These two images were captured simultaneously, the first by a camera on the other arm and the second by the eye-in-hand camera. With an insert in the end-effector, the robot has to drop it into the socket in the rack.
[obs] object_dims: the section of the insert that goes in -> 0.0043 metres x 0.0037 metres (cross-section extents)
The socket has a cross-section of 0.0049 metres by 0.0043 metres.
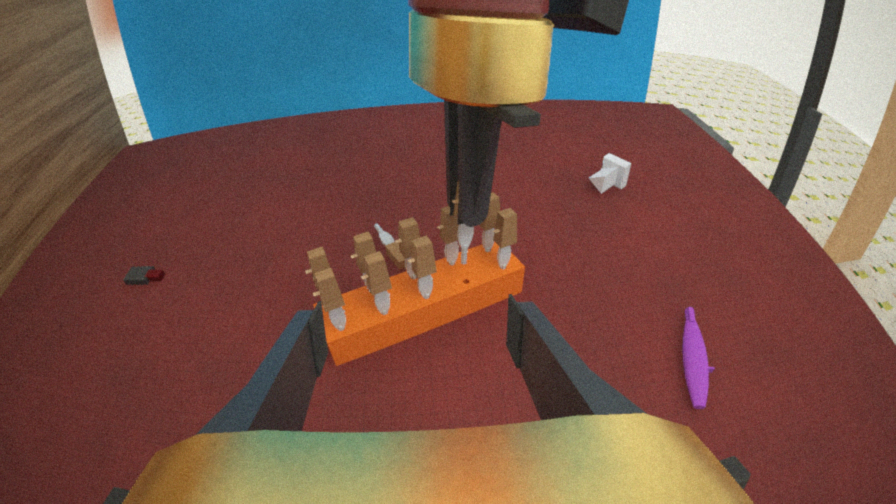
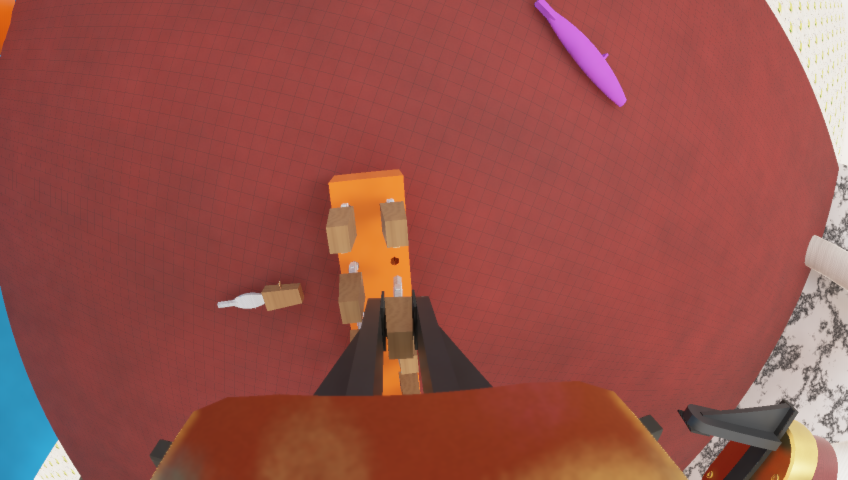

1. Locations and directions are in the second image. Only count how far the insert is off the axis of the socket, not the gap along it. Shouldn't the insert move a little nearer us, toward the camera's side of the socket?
Yes
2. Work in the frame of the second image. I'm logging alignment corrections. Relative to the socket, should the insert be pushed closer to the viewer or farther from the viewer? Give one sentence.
It should be pushed closer to the viewer.
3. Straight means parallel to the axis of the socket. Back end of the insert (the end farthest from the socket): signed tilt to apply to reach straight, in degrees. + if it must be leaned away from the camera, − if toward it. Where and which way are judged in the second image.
5°
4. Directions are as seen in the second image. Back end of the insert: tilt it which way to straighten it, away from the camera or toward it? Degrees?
Away from the camera, 5°
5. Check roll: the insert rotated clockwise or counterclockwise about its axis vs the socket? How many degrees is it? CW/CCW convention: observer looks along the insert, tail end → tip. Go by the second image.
Hard to tell from this view: probably between 16° clockwise and 15° counterclockwise. I'd look again from closer, or from another side.
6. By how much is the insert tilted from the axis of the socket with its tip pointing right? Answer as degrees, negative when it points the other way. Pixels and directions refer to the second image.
+3
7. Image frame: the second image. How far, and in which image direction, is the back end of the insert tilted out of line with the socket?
3° to the left
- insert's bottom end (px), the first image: (463, 262)
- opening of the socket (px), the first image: (466, 281)
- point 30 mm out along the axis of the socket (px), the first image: (466, 247)
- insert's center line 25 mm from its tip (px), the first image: (465, 230)
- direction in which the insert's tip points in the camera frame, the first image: [-0.03, 0.82, 0.58]
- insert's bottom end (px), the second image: (397, 279)
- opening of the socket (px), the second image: (394, 261)
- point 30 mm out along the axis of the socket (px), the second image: (399, 287)
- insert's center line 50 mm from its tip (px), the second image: (399, 332)
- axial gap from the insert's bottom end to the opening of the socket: 17.7 mm
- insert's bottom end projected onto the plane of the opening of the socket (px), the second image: (394, 264)
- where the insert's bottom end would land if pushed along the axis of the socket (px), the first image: (463, 281)
